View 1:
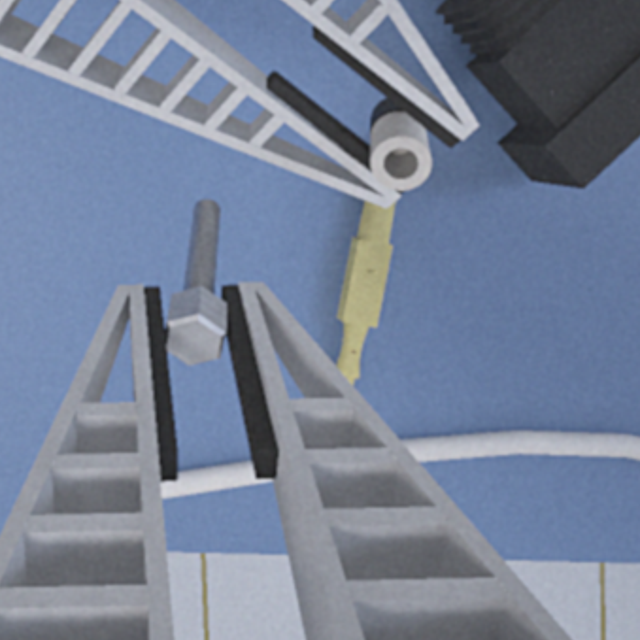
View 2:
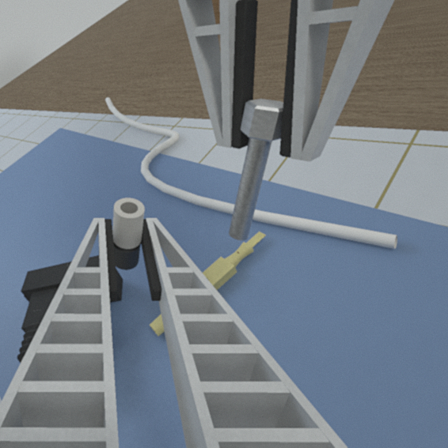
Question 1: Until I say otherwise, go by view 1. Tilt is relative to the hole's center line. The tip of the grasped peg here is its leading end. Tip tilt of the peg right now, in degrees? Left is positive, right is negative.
+7°
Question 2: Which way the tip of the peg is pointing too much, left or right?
It points too much to the left.
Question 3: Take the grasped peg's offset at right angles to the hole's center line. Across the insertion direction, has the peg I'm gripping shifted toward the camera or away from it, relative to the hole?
It has shifted away from the camera.
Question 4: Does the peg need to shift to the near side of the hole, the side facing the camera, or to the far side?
near
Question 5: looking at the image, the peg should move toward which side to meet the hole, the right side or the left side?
the right side
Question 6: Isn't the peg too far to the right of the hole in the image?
No
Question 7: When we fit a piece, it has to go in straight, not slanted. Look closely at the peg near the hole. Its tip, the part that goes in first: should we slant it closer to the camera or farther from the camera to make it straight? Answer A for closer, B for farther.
B
